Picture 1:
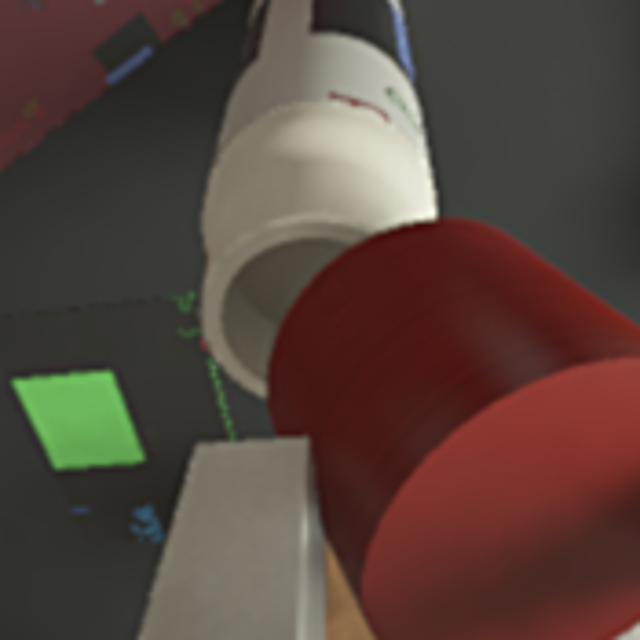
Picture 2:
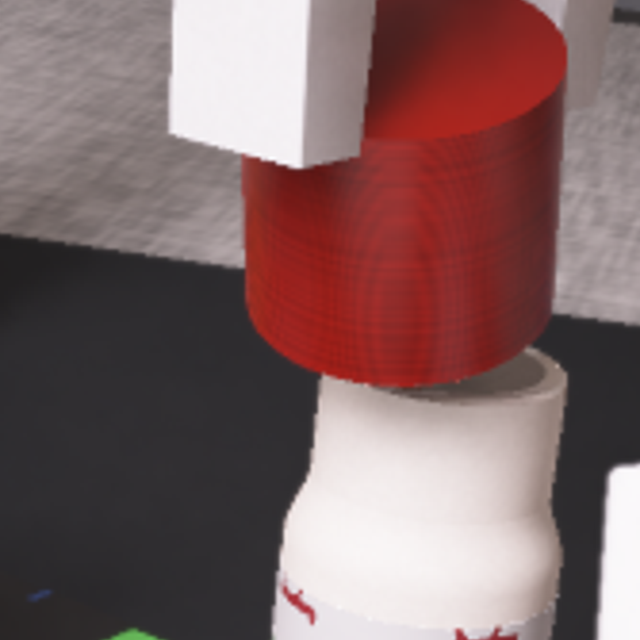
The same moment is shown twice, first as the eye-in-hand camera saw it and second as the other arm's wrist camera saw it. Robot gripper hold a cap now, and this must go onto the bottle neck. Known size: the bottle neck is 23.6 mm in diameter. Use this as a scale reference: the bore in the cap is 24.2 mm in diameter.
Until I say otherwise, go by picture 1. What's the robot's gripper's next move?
Tilt the cap's tail end 19° left and 7° to the far side, pivoting on its leading end. Move the cap 9.3 mm left. Then guide it straight on.
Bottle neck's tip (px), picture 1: (314, 322)
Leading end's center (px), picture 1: (411, 366)
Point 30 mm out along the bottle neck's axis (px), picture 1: (305, 554)
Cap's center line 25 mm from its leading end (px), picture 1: (554, 538)
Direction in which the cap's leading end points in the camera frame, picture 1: [-0.26, -0.56, 0.79]
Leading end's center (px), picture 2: (399, 295)
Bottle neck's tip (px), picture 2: (446, 360)
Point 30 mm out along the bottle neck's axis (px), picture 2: (486, 51)
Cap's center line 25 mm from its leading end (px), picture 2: (402, 58)
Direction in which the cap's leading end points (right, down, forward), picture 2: [0.03, 0.76, 0.65]
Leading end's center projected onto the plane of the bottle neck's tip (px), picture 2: (389, 378)
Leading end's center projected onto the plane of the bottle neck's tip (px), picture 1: (406, 316)
